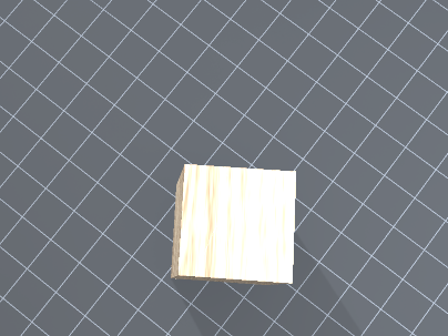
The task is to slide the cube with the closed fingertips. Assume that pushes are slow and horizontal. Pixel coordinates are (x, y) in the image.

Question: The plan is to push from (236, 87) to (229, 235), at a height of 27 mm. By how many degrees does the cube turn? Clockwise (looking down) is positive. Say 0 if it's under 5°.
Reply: 0

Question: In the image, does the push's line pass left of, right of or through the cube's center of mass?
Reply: Through it

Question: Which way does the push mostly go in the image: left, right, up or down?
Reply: down
